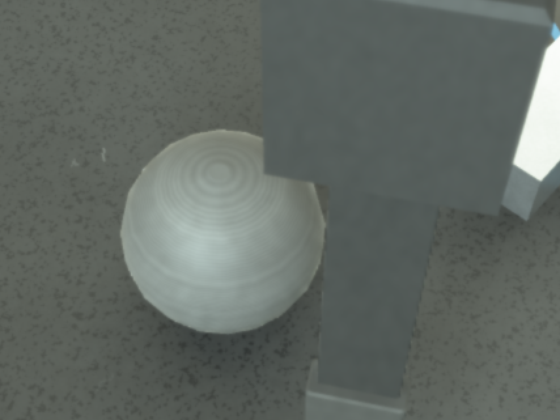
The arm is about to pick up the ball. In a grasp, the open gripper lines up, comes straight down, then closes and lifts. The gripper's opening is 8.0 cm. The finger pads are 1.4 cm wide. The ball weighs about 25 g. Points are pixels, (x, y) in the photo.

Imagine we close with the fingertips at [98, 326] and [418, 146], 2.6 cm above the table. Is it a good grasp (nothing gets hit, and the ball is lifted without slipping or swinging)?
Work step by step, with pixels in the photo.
Way in: clear.
The fingers overlap it by 1.7 cm from their tips.
Width at the pads: 4.1 cm
Once gripped, the pads press on it about 10° from head-on.
Weight: about 25 g
Center of mass: [223, 231], 0.7 cm horizontally from the middle of where it's gripped
The pads can hold that.
Answer: Yes
